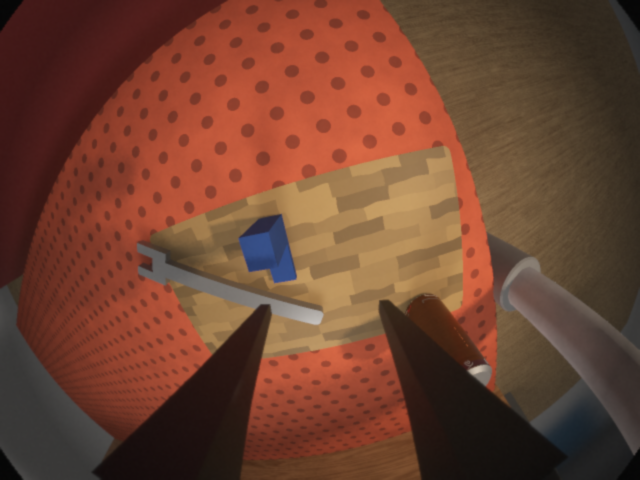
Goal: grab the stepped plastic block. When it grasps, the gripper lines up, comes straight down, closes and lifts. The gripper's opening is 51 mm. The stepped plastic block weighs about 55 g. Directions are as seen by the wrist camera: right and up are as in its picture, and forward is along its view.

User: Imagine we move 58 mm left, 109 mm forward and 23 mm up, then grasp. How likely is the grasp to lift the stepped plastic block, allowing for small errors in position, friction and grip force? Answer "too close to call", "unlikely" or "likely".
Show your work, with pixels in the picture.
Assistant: Open fingertips: (235, 250) and (287, 248)
Their height above the table: 34 mm
Way in: clear.
The fingers overlap it by 33 mm from their tips.
Width at the pads: 25 mm
Once gripped, the pads press on it head-on.
Weight: about 55 g
Center of mass: (269, 244), 3 mm horizontally from the middle of where it's gripped
The pads can hold that.
Answer: likely
